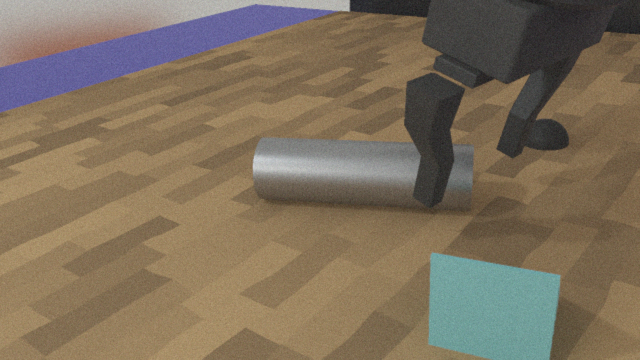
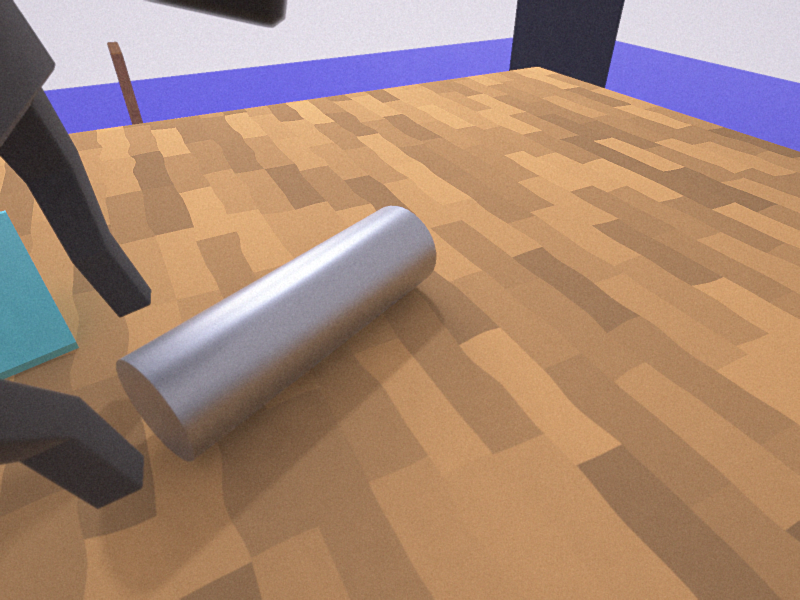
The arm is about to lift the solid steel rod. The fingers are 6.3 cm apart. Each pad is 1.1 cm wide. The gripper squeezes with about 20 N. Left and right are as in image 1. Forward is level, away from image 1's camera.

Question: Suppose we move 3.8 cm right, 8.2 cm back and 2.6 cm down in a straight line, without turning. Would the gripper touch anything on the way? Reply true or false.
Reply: true
